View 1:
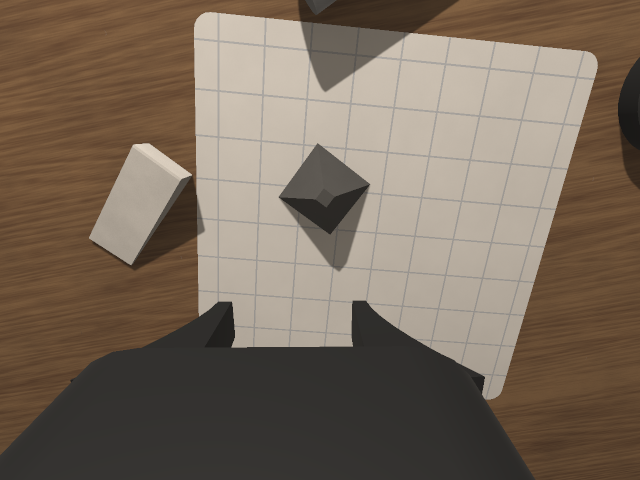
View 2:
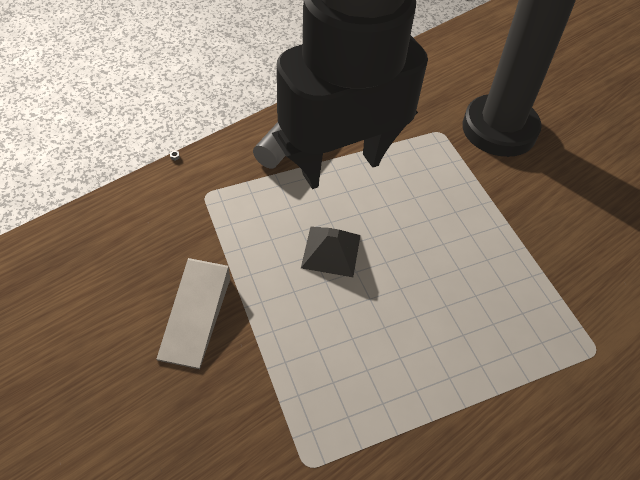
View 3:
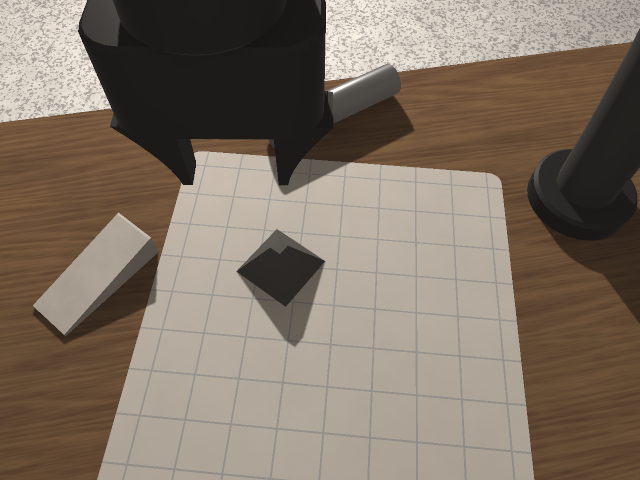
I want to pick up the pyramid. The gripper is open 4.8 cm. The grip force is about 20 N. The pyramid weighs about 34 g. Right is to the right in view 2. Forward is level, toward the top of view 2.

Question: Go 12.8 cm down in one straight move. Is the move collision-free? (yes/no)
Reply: yes
